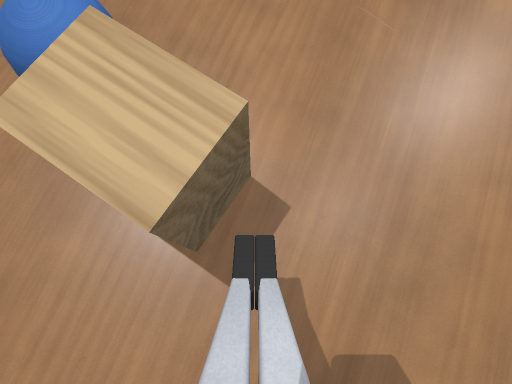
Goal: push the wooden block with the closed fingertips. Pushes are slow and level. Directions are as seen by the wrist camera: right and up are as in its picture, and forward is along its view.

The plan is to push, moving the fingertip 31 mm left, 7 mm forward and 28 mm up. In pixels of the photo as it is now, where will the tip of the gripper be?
[171, 165]

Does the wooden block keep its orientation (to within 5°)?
Yes

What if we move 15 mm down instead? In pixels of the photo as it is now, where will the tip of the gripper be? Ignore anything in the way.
[254, 287]

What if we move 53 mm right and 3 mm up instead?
[405, 237]

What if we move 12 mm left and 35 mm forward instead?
[228, 232]

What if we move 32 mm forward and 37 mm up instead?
[254, 151]

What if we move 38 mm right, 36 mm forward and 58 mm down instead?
[336, 356]

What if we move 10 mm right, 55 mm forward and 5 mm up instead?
[275, 217]

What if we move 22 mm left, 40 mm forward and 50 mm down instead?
[209, 336]
